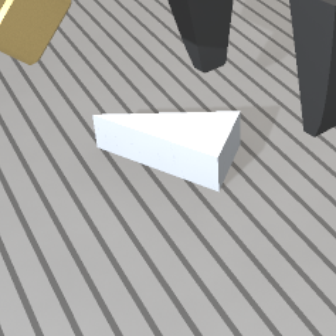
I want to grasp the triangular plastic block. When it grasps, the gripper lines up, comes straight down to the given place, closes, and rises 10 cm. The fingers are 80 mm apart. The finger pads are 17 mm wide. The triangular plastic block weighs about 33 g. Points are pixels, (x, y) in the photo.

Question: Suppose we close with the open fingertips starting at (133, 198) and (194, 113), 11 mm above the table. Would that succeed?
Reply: Yes
